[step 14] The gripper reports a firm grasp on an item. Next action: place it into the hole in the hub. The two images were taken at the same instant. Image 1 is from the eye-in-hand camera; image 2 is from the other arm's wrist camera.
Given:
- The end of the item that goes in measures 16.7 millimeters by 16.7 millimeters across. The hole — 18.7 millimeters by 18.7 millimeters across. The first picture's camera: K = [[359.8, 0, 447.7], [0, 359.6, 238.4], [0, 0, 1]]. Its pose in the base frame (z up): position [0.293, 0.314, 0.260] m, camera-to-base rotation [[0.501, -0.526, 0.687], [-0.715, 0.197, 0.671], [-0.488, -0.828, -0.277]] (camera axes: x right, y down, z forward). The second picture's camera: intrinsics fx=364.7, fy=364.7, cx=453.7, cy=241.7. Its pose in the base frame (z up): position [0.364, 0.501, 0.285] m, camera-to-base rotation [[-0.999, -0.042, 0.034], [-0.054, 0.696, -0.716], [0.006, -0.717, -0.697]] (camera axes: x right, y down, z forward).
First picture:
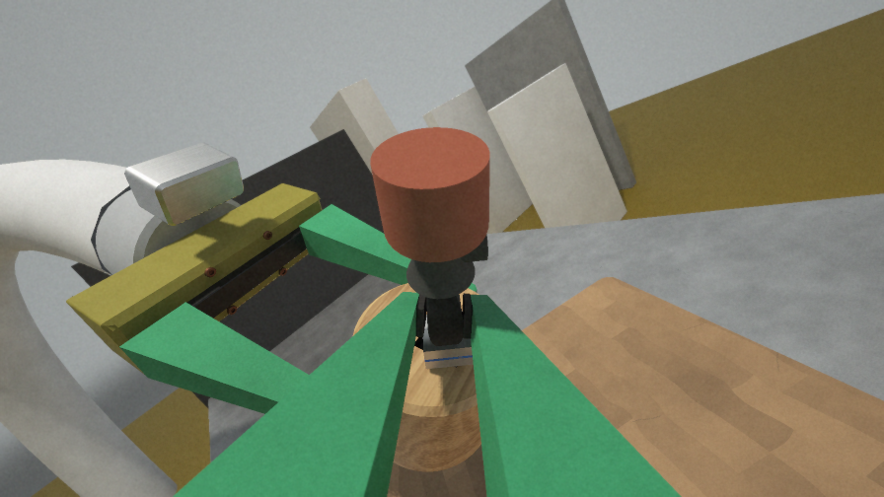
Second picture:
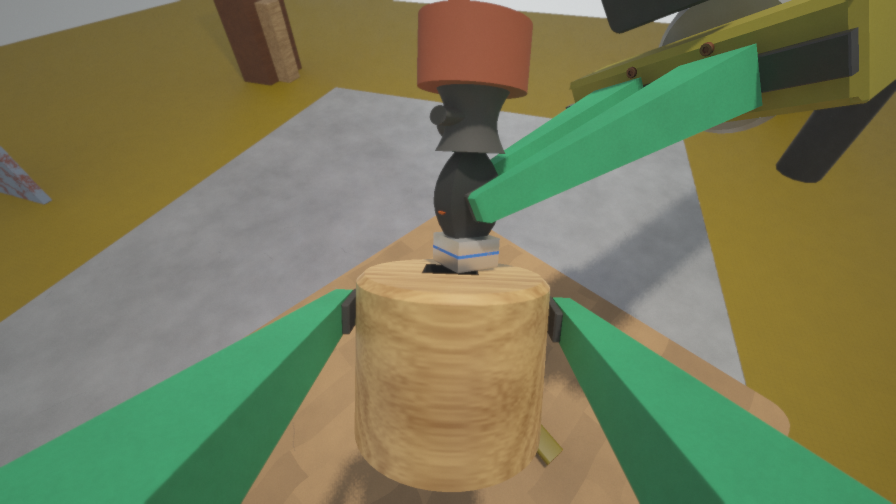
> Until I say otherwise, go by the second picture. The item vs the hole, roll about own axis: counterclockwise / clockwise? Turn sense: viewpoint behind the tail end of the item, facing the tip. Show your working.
Across its tip, its midline runs from [445, 266] to [482, 261]
Matched to the hole, that would run from [442, 262] to [486, 264]
So it's rolled about 33° counterclockwise
Answer: counterclockwise
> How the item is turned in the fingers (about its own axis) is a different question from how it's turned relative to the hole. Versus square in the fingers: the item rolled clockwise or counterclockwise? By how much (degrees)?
counterclockwise, 6°
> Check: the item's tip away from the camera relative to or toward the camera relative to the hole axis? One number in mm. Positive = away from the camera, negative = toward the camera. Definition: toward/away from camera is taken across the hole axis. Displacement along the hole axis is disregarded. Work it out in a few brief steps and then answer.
The second picture: tip at [464, 263], hole at [450, 269]
The first picture: tip at [447, 348], hole at [446, 337]
Let g be the gap along the axis, d the offset away from the second picture's camera, and s the offset to the right in the second picture
s ≈ 4.8 mm
In the second picture it looks 2.1 mm out along the axis: 0.98 g + 0.18 d = 2.1
In the first picture it looks 0.9 mm across the axis (right is positive): 0.91 d - 0.42 s = 0.9
Solving: g = 1.6 mm, d = 3.2 mm
Answer: 3.2
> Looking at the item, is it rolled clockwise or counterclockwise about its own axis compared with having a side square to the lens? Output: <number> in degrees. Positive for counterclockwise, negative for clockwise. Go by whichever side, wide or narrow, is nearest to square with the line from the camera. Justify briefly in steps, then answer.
Across its tip, its midline runs from [445, 266] to [482, 261]
Square to the camera, that would run from [442, 262] to [486, 265]
So it's rolled about 35° counterclockwise
Answer: 35
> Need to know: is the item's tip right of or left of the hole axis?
right
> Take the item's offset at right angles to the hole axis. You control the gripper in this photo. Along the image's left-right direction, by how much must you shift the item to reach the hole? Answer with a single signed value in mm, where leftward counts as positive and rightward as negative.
+4.8 mm
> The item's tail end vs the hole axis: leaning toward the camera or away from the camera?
toward
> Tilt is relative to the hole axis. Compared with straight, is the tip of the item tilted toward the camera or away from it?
The tip is tilted 7° away from the camera.
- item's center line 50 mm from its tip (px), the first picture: [438, 241]
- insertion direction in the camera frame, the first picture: [-0.06, 0.77, 0.63]
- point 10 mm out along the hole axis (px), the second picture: [451, 240]
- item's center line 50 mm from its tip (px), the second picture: [472, 116]
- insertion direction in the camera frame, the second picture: [-0.04, 0.99, 0.10]
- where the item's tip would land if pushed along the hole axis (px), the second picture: [464, 268]
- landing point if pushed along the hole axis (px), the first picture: [447, 350]
